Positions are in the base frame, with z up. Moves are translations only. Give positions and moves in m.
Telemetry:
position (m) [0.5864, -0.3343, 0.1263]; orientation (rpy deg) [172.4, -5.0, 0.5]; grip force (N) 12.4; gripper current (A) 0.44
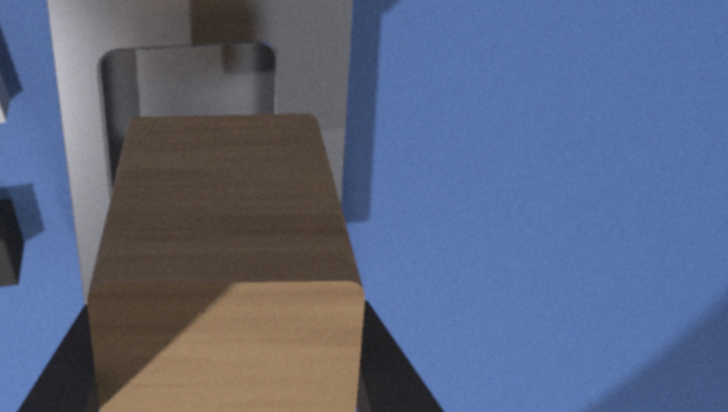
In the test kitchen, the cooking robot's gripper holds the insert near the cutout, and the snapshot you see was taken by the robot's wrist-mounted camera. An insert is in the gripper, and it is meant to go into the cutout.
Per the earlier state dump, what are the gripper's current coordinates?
[0.5864, -0.3343, 0.1263]

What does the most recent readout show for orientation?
[172.4, -5.0, 0.5]

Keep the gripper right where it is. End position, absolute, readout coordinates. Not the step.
[0.5864, -0.3343, 0.1263]
